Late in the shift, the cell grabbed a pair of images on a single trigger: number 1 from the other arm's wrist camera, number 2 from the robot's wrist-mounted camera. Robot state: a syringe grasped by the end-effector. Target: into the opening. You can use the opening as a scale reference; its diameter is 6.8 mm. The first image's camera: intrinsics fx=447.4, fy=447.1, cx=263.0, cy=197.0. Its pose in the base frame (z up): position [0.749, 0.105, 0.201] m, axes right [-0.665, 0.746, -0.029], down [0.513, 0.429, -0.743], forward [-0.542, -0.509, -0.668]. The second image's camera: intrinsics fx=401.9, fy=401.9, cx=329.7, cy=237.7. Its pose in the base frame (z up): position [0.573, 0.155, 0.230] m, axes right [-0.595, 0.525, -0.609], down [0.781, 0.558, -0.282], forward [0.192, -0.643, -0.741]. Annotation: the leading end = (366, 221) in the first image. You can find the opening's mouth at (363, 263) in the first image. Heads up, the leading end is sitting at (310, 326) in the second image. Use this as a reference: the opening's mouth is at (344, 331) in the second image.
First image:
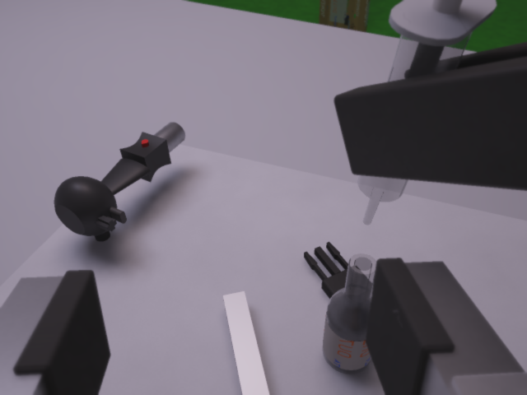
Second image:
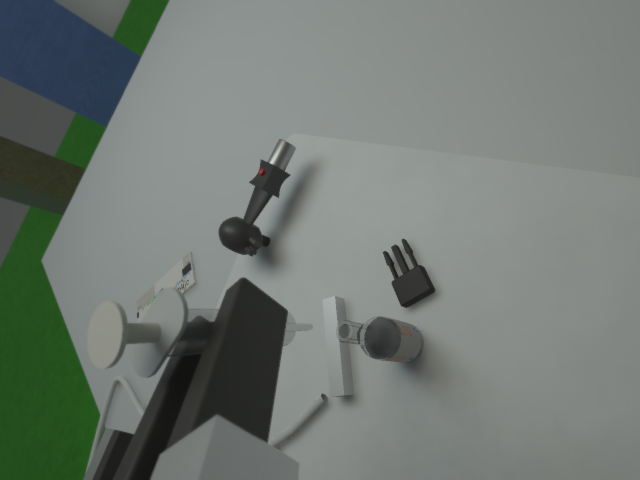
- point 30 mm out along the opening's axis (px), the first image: (373, 207)
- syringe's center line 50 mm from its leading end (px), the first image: (408, 107)
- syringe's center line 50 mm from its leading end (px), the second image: (225, 329)
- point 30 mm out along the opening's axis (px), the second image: (304, 323)
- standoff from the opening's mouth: 23.8 mm
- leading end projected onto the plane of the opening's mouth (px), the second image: (341, 332)
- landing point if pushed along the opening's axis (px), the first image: (359, 265)

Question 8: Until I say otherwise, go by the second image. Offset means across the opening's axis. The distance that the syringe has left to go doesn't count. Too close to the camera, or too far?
Too far.

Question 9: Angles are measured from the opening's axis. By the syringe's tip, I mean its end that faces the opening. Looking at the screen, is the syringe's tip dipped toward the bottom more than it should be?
No

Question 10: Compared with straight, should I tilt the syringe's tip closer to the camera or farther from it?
Closer to the camera.

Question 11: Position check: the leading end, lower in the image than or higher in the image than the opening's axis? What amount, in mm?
lower, 1.0 mm

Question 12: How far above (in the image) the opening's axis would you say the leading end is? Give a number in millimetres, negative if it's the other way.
-1.0

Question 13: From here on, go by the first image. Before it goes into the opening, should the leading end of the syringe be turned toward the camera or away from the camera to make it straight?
toward

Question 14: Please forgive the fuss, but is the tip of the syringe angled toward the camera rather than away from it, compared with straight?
No
